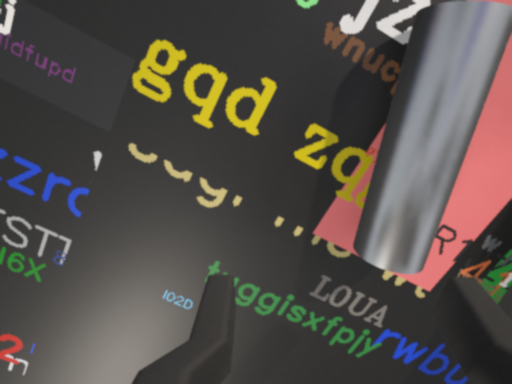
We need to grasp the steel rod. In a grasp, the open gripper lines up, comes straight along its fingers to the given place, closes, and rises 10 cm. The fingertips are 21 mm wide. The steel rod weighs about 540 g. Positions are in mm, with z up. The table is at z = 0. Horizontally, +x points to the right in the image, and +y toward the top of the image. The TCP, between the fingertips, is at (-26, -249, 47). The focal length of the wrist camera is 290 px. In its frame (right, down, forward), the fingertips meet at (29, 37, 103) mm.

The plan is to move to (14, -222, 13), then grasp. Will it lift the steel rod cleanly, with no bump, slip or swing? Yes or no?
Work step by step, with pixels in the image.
Open fingertips: (334, 193) and (502, 194)
Their height above the table: 13 mm
Way in: clear.
The fingers overlap it by 21 mm from their tips.
Width at the pads: 30 mm
Once gripped, the pads press on it head-on.
Weight: about 540 g
Center of mass: (420, 150)
The pads can hold that.
Answer: Yes

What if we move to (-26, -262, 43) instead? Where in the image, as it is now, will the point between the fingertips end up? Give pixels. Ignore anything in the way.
(330, 318)
